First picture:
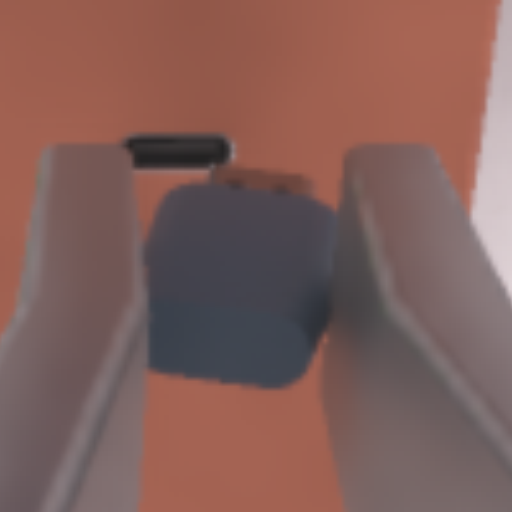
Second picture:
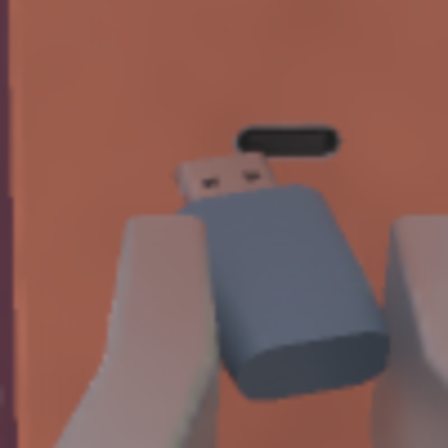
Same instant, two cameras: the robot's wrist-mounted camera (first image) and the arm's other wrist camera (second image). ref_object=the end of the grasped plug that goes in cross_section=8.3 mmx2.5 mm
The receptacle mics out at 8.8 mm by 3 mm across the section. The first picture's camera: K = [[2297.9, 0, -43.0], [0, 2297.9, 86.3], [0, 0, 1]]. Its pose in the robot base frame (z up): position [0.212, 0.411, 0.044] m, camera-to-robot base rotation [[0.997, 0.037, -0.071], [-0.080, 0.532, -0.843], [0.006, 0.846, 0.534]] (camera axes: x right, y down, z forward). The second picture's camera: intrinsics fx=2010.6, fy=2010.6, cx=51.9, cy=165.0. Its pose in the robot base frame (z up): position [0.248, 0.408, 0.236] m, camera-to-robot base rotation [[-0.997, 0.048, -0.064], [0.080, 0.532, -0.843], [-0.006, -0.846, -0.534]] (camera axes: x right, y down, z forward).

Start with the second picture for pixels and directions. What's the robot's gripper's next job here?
Swing the grasped plug's tail end 12° left and 10° to the near side, pivoting on its tip. Shift the grasped plug 6.2 mm right and 1.3 mm to the far side. Then guide it straight in.
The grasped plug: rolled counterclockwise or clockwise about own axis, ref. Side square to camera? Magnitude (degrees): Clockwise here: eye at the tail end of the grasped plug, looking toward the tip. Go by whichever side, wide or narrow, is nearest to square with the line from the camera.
23° clockwise
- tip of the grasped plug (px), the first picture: (262, 183)
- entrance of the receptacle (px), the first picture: (175, 151)
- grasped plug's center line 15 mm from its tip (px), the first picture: (235, 276)
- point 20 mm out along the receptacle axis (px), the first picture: (198, 308)
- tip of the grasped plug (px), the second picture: (218, 166)
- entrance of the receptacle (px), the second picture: (287, 141)
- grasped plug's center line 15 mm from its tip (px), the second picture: (275, 283)
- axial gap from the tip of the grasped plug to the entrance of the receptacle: 4.2 mm
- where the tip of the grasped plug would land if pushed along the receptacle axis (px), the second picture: (215, 140)
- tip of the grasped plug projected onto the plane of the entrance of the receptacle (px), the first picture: (256, 152)
